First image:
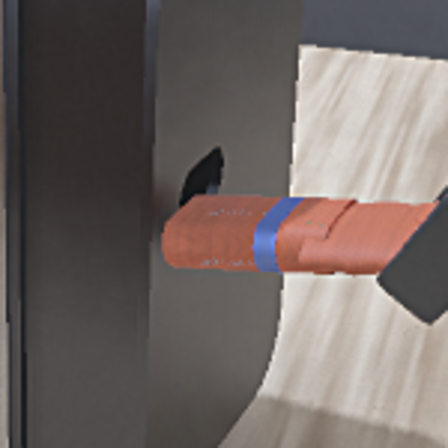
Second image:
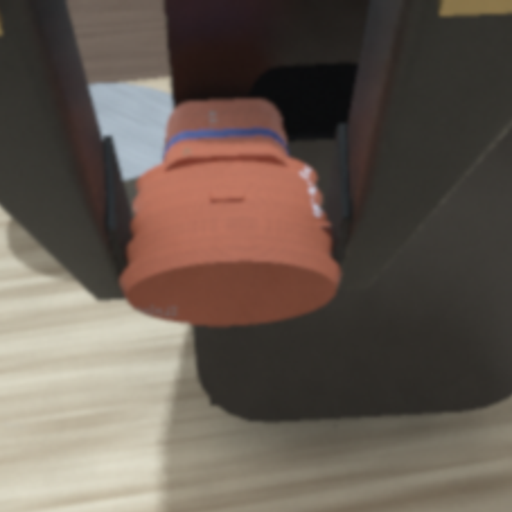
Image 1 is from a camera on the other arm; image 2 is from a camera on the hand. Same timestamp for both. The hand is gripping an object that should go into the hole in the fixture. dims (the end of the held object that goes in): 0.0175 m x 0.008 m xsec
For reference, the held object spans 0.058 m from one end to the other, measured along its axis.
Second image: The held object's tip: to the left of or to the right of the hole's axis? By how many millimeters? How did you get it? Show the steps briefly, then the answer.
Leading end at (224, 130), hole at (312, 103)
Gap along the axis ≈ 2.5 mm
Pushed straight in, it lands at (223, 121)
Its miss has a component of 90.9 px left
Scale that way ≈ 6.67 px/mm
Offset = 90.9 / 6.67 = 13.6 mm
Answer: Left, 13.6 mm
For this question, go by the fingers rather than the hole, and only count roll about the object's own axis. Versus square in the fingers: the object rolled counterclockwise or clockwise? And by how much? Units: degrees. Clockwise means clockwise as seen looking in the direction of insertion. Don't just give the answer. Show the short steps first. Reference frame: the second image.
Across its leading end, its midline runs from (170, 132) to (278, 127)
Square in the fingers, that would run from (170, 132) to (278, 127)
So it's rolled about 0°
Answer: 0 degrees
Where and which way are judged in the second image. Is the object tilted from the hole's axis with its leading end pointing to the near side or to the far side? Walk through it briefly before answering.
If it were straight, the object would be seen about 25° from end-on
It's seen about 14° from end-on
Its rear end leans 25 - 14 = 11° to the near side, so its leading end points to the far side
Answer: Far side
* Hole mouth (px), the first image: (201, 186)
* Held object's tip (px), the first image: (184, 230)
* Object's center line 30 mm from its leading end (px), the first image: (366, 236)
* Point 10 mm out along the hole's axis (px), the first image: (258, 197)
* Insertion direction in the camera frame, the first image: [-0.88, -0.19, 0.43]
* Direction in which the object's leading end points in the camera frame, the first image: [-0.86, -0.02, 0.51]
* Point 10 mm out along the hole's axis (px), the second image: (319, 137)
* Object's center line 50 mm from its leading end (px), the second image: (229, 263)
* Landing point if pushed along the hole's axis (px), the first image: (169, 227)
